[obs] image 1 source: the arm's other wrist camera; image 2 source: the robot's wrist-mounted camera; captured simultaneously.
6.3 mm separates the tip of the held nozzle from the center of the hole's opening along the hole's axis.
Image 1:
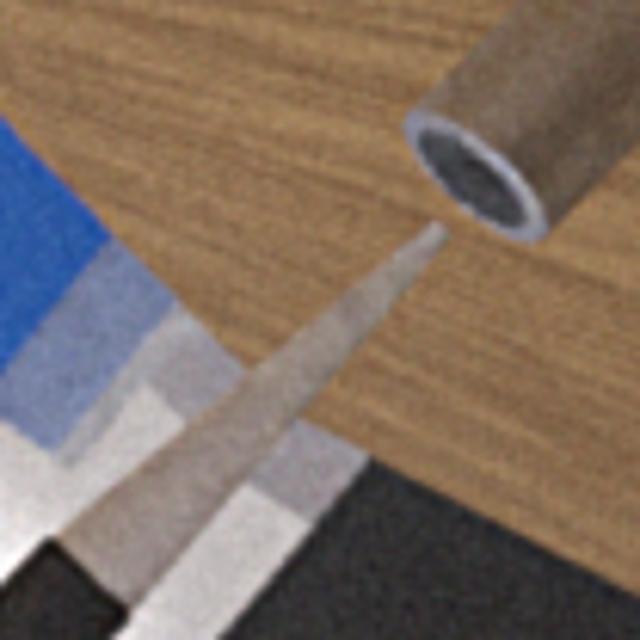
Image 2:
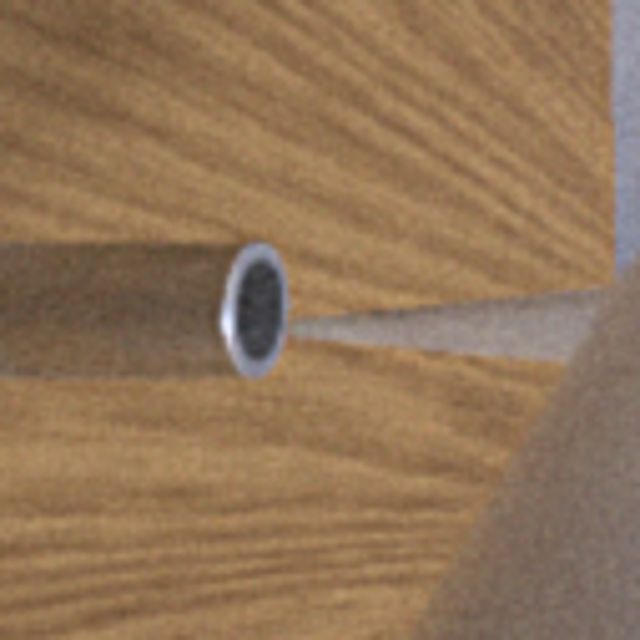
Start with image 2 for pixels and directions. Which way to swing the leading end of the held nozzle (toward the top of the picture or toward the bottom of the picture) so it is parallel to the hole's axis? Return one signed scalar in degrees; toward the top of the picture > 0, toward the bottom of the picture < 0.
0
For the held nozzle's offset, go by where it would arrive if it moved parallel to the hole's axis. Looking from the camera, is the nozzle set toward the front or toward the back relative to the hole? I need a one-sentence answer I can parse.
It is set toward the front.
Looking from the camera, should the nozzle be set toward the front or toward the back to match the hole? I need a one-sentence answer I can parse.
It should be set toward the back.
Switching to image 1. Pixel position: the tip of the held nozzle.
(442, 229)
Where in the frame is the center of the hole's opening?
(471, 180)
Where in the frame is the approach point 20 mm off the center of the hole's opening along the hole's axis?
(309, 342)
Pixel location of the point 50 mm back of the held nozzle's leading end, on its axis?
(39, 626)
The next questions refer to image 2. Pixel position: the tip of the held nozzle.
(292, 327)
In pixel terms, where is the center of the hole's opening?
(260, 309)
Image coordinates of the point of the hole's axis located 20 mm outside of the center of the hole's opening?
(424, 309)
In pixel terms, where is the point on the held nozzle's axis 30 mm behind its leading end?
(547, 326)
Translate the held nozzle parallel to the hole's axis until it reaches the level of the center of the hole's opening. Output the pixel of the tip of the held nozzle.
(239, 327)
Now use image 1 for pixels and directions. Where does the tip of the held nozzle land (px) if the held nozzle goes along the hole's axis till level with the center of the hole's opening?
(495, 175)
